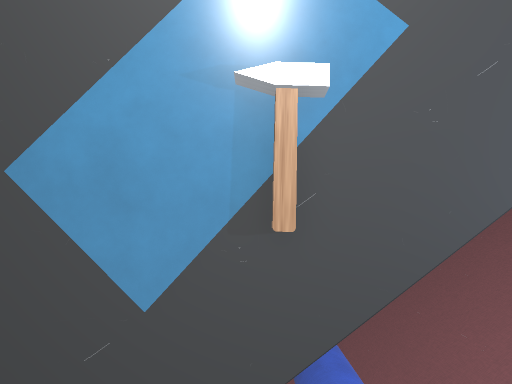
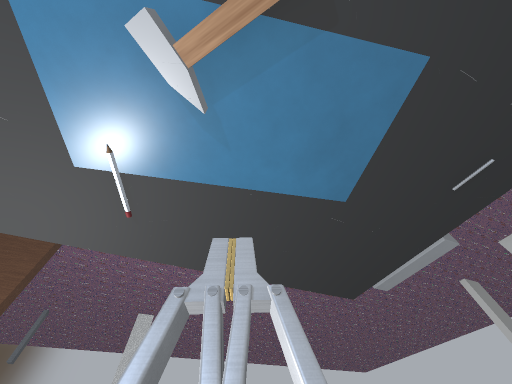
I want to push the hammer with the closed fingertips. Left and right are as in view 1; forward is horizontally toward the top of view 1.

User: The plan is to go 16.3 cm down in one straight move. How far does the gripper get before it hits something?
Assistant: All the way
